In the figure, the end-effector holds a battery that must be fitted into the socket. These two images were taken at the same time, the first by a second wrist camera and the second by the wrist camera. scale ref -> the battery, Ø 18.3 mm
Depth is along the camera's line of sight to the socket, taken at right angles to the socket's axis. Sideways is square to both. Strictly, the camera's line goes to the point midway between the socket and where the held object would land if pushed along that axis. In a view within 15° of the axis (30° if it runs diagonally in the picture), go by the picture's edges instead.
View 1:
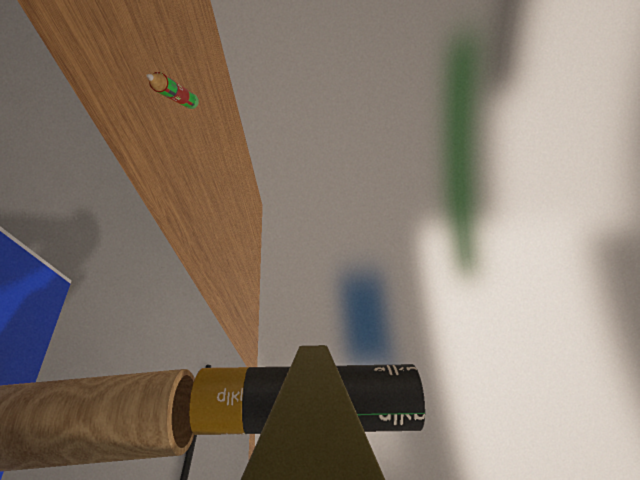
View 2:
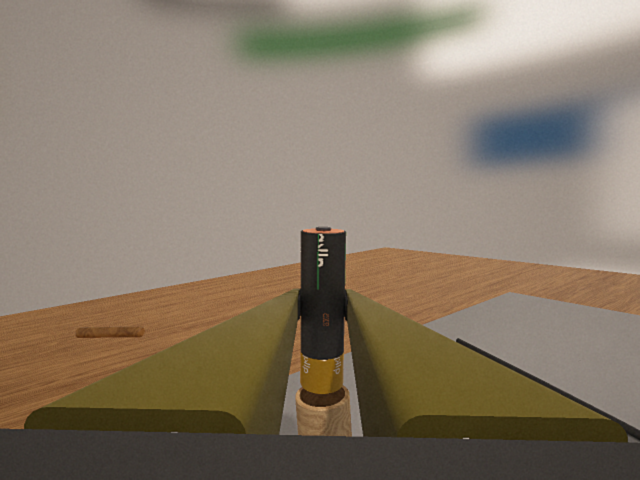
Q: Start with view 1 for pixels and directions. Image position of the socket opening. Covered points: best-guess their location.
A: (185, 410)

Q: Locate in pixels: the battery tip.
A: (199, 400)

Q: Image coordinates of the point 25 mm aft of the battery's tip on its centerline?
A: (282, 398)

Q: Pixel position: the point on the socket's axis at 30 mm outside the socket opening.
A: (288, 400)

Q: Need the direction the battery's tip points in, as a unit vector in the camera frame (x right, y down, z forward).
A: [-1.00, 0.02, 0.00]

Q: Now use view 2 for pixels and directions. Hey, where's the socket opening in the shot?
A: (322, 393)

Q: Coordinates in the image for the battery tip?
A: (321, 382)

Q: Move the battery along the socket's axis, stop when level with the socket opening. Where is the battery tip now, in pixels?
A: (322, 389)

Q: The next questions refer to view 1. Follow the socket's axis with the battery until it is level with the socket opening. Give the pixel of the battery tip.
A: (189, 401)

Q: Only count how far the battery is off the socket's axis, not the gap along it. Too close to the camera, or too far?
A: Too far.

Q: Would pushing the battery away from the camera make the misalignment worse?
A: Yes

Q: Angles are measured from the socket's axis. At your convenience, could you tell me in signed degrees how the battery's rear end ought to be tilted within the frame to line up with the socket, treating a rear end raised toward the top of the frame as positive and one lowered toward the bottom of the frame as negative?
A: +4°

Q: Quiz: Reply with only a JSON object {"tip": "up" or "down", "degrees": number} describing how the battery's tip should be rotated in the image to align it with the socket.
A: {"tip": "down", "degrees": 4}

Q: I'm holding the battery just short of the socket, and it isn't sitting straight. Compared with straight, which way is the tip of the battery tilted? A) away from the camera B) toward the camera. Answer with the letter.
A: B

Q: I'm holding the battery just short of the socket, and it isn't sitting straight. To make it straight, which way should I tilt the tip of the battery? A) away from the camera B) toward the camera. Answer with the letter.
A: A
